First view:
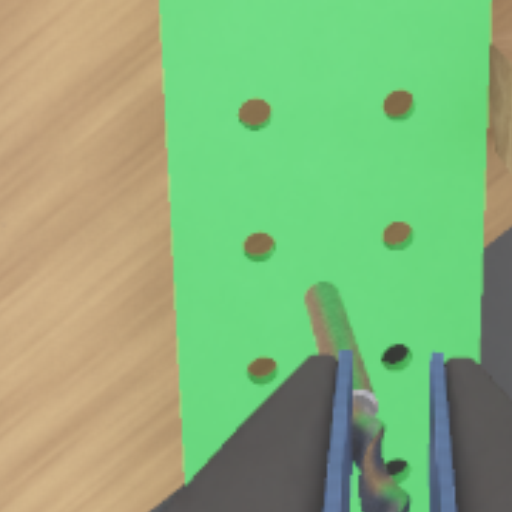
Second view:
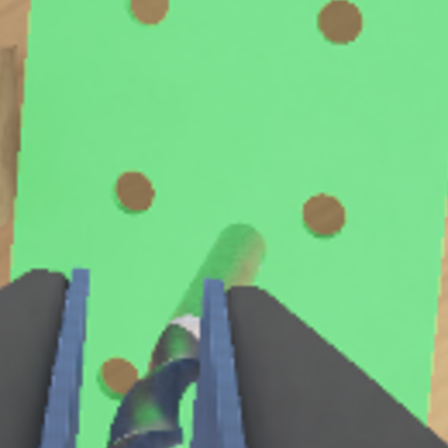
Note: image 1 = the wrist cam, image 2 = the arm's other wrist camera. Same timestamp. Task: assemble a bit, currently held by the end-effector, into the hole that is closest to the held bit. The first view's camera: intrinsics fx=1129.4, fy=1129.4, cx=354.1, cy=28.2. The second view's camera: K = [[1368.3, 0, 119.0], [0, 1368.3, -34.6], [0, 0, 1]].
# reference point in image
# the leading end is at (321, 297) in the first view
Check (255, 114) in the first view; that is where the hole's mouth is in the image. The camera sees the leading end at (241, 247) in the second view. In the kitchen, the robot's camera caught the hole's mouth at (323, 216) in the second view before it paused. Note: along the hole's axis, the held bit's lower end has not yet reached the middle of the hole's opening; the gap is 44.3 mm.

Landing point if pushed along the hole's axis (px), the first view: (281, 150)
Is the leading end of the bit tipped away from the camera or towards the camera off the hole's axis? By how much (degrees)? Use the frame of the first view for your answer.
3° away
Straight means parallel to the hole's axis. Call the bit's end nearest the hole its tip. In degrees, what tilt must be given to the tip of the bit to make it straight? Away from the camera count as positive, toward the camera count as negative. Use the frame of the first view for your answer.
-3°
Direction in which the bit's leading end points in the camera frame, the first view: [-0.17, -0.23, 0.96]
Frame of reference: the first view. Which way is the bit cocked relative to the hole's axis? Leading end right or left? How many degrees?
1° left
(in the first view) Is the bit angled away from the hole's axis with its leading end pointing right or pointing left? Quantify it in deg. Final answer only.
1° left
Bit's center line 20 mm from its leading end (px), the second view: (199, 329)
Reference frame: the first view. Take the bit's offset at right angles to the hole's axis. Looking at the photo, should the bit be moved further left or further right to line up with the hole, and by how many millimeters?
Further left, 2 mm
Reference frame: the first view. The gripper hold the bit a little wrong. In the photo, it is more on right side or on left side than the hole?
Right side
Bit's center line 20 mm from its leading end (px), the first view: (350, 389)
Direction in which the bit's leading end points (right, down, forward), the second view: [0.23, -0.08, 0.97]
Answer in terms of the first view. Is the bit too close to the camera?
No.
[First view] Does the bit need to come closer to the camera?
Yes.
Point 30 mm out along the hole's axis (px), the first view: (275, 198)
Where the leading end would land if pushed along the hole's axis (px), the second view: (294, 158)
